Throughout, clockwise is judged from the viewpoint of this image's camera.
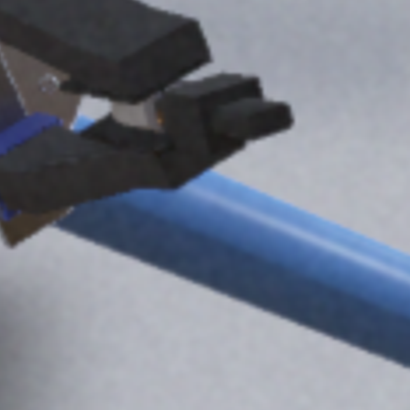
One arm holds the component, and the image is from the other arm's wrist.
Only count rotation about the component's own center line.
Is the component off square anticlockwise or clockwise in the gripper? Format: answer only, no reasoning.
clockwise
